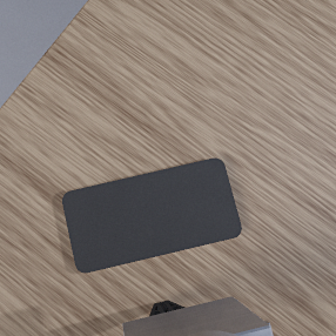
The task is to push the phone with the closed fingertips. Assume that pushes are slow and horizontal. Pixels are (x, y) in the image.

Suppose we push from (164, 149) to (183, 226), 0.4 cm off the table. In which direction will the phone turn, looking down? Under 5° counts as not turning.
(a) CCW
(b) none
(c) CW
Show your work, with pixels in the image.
In the image, it goes mostly down.
The center of mass is at (150, 214).
The push's line passes right of the center of mass.
Pushing down, right of the center of mass, turns it clockwise.
Answer: c
